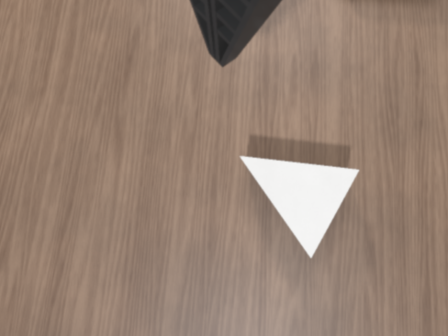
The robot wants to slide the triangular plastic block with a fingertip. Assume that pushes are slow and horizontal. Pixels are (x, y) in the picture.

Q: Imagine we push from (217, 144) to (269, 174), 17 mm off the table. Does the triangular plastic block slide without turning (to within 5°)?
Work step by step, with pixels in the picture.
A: In the picture, it goes mostly right.
The center of mass is at (300, 194).
The push's line passes through the center of mass.
Pushing right, through the center of mass, slides it with almost no turn.
Answer: Yes.
